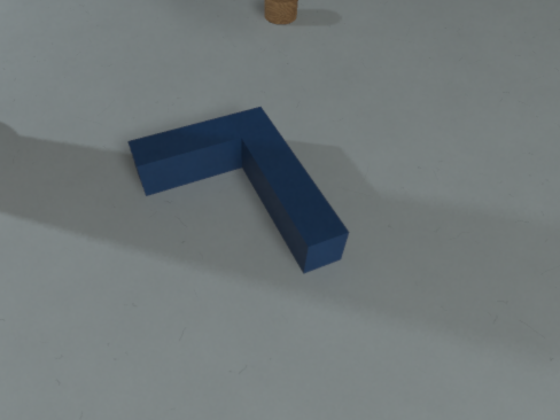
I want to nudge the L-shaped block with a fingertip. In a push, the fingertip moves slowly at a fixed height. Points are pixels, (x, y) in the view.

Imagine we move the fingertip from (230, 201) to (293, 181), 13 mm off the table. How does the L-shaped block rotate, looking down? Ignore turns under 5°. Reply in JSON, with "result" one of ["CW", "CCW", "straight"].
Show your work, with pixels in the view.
In the view, it goes mostly right.
The center of mass is at (245, 172).
The push's line passes below the center of mass.
Pushing right, below the center of mass, turns it counterclockwise.
Answer: {"result": "CCW"}
